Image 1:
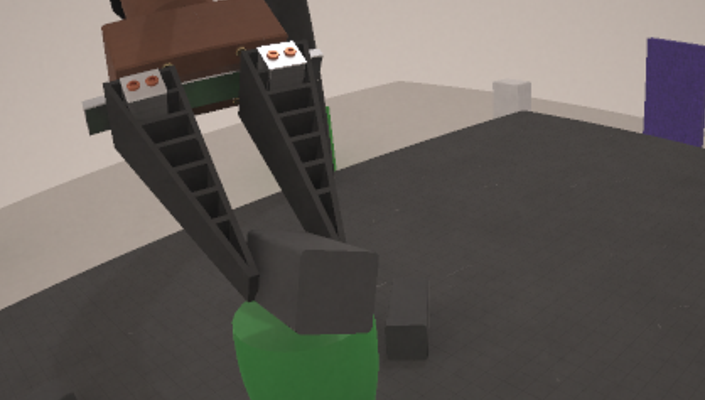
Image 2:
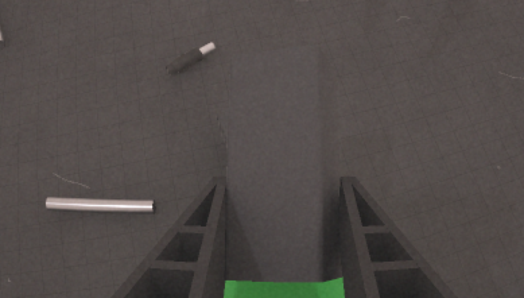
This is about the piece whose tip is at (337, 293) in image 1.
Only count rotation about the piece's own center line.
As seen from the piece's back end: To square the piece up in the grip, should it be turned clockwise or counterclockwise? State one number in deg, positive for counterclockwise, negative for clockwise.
-18

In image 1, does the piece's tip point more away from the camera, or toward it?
Toward

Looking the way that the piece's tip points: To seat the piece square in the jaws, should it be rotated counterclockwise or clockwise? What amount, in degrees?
18° clockwise
